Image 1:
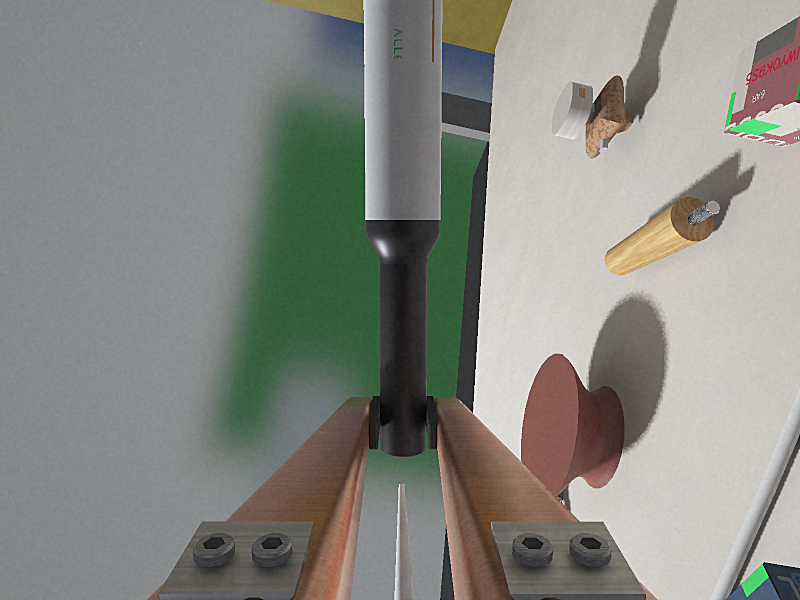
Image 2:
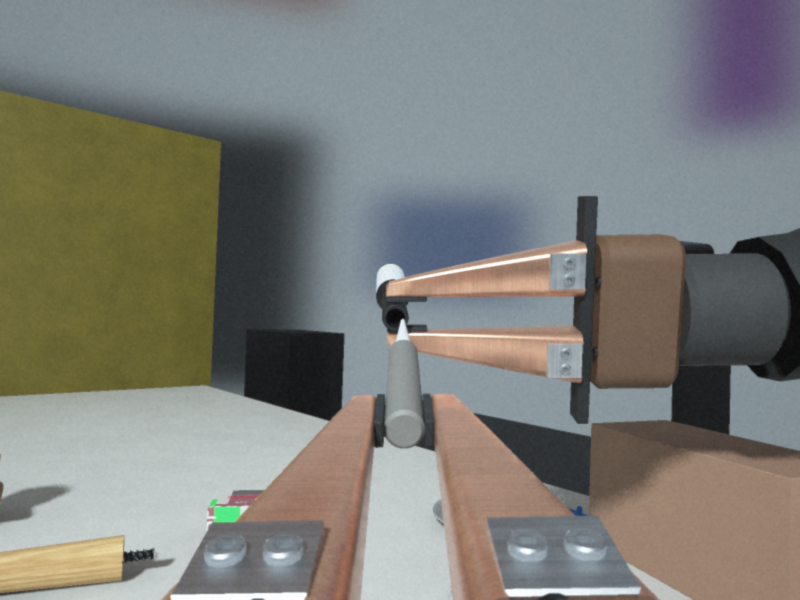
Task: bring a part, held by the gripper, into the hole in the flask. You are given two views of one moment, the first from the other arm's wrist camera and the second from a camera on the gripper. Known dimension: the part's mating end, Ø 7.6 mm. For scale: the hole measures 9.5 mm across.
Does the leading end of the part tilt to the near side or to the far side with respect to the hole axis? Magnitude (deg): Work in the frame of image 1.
Near side, 2 deg
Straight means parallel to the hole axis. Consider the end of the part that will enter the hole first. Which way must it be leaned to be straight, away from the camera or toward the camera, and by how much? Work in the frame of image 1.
Away from the camera, 2°
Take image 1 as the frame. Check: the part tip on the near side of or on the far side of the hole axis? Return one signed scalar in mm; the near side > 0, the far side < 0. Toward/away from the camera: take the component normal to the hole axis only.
3.3
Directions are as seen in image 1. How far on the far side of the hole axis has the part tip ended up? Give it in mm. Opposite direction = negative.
-3.3
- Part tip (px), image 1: (401, 483)
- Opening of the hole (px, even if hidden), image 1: (403, 448)
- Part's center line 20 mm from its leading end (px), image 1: (403, 547)
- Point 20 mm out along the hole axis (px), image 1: (403, 513)
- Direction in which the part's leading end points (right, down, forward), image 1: [-0.02, -0.98, -0.17]
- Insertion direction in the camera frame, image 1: [0.00, -0.99, -0.14]
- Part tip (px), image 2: (402, 320)
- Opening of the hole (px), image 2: (395, 318)
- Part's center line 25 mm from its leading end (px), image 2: (403, 334)
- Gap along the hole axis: 9.0 mm
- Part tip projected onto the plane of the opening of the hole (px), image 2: (402, 317)
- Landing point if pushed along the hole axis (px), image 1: (401, 452)
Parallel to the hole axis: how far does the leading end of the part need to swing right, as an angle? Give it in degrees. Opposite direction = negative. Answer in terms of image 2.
-2
